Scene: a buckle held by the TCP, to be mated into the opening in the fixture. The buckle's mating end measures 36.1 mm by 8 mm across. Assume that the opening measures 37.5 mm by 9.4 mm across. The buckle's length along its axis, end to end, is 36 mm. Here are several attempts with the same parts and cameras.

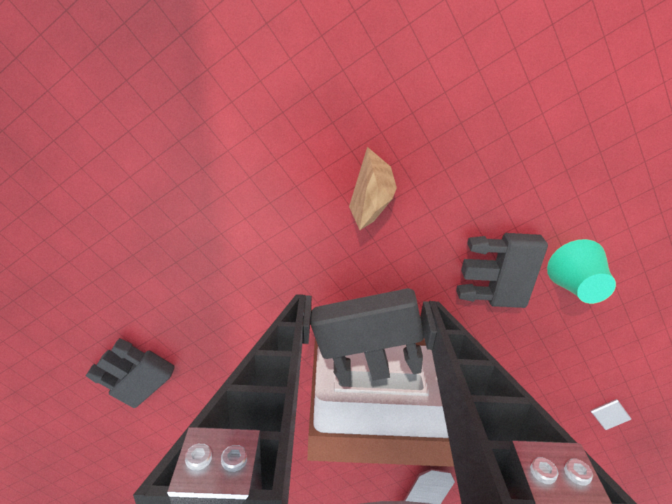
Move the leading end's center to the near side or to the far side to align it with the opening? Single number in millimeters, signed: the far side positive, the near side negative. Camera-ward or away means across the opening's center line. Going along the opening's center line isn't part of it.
10
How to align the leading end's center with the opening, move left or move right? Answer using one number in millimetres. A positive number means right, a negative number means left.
0
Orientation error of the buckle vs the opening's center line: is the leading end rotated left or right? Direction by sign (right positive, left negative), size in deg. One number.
17
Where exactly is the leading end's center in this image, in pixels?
(380,372)
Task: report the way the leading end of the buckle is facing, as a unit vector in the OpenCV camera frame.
[0.25, 0.83, 0.50]

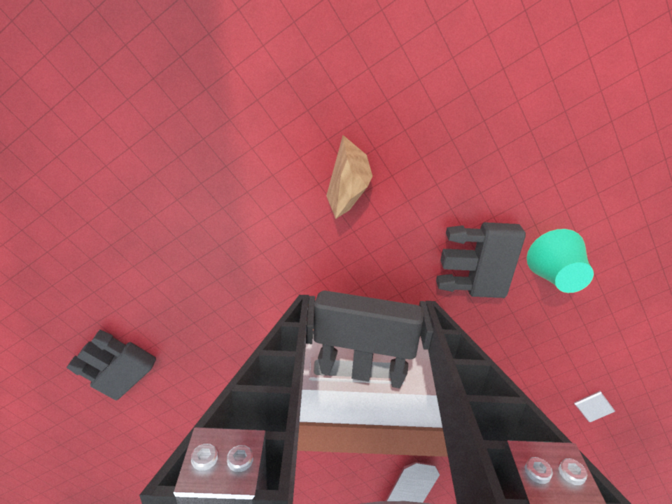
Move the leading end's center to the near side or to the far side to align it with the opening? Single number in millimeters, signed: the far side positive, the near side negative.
11
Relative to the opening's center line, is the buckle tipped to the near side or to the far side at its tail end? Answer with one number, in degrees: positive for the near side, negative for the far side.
0
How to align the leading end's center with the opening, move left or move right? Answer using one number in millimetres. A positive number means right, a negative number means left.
-2
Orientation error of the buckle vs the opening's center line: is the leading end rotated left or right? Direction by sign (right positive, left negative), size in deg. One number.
1
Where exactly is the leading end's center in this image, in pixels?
(361,374)
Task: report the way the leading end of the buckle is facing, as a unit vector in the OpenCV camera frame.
[-0.05, 0.85, 0.52]
